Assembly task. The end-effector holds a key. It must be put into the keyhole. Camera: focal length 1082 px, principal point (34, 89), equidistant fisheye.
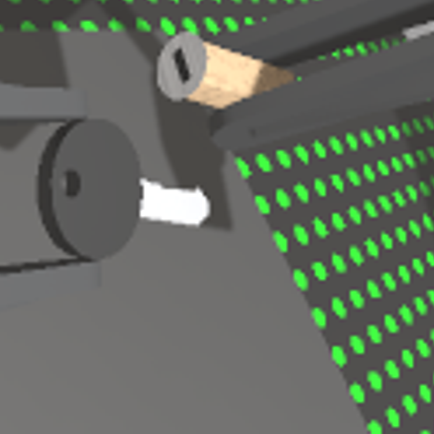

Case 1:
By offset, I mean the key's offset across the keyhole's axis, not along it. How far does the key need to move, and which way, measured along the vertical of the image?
22.6 mm toward the top
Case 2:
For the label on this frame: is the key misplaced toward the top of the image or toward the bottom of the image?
Bottom
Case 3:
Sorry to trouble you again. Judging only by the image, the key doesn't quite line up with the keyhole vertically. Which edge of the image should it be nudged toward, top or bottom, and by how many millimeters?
Top, 22.6 mm
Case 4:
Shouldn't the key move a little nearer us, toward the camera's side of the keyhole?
No
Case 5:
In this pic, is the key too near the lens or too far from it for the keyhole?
Too near
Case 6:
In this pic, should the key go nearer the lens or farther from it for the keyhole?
Farther
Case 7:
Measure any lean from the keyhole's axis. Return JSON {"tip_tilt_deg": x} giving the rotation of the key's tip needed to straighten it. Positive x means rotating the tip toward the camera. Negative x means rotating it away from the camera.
{"tip_tilt_deg": 7.8}
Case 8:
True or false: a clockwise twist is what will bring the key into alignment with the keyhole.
False
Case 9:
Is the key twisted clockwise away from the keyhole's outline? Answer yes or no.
Yes
